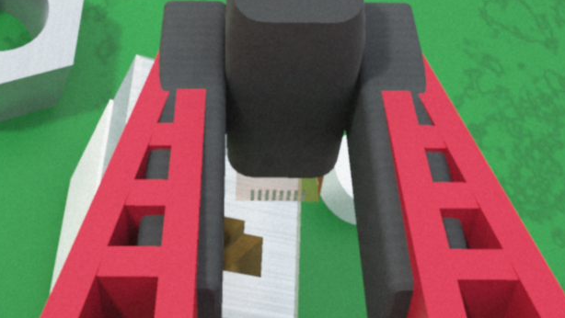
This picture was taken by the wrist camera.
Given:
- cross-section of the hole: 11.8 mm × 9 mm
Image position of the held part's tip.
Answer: (276, 180)

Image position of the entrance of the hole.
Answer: (227, 250)

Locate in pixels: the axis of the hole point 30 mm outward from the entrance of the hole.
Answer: (303, 179)

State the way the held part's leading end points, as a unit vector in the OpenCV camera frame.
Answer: [-0.01, 0.53, 0.85]

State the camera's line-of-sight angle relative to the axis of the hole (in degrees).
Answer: 27

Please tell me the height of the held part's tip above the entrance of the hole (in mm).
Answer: 20.4

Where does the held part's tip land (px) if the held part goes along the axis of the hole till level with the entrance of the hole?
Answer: (228, 228)

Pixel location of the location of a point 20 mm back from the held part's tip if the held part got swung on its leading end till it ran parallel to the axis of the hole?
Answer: (337, 119)

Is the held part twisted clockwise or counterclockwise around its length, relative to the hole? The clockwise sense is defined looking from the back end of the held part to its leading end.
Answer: Counterclockwise

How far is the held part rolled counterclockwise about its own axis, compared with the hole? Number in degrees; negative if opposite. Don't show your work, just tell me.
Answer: 3

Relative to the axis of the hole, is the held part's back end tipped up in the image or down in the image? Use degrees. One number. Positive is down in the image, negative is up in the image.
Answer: -1

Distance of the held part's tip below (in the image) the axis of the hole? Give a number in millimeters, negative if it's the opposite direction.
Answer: -3.7

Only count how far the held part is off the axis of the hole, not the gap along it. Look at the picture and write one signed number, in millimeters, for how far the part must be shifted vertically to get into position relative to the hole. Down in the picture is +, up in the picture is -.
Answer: +3.7 mm

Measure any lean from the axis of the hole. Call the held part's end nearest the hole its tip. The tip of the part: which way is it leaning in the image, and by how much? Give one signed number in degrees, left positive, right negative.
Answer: -20°

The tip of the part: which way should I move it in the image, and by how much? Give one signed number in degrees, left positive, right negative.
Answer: 20°
